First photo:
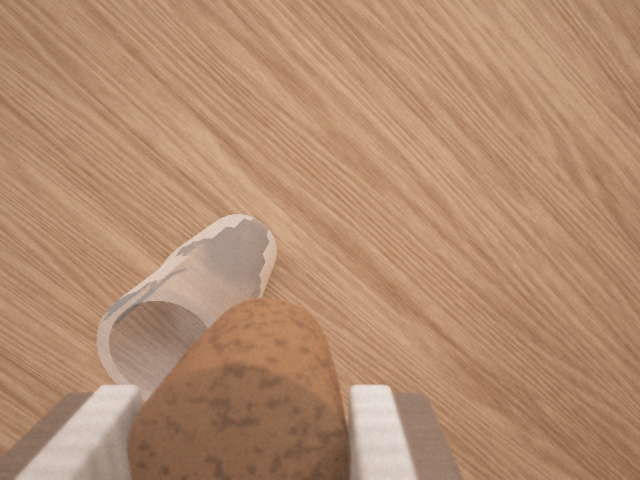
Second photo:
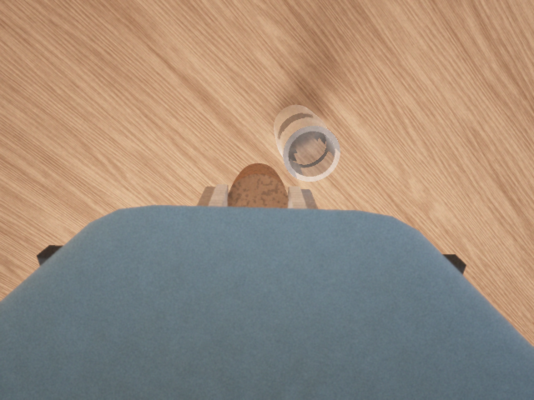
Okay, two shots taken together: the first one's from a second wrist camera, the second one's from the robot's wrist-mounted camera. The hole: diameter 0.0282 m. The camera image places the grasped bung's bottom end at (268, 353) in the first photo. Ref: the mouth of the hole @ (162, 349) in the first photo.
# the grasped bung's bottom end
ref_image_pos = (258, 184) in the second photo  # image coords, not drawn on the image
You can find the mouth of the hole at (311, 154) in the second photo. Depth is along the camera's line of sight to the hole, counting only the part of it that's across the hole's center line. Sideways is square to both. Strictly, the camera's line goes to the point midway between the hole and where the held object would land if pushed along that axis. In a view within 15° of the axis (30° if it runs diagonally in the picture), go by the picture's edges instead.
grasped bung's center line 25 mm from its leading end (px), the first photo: (240, 461)
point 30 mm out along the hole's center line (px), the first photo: (90, 440)
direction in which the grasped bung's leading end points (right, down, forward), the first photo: [0.00, -0.25, 0.97]
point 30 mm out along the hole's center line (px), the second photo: (320, 170)
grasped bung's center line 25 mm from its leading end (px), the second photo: (257, 202)
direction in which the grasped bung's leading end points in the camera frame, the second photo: [-0.02, -0.41, 0.91]
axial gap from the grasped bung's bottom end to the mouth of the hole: 20.7 mm
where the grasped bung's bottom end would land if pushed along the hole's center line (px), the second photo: (258, 172)
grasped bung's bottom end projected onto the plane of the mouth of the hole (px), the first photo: (279, 307)
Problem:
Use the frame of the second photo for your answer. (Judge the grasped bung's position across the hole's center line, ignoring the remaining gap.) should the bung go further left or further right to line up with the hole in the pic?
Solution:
further right
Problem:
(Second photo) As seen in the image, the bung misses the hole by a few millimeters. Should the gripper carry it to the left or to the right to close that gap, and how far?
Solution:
To the right, 33.6 mm
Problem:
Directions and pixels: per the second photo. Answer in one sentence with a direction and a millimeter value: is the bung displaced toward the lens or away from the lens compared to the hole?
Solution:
It is displaced 2.3 mm away from the lens.
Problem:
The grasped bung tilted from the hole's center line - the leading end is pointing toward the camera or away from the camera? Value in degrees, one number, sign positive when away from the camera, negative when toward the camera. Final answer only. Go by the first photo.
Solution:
0
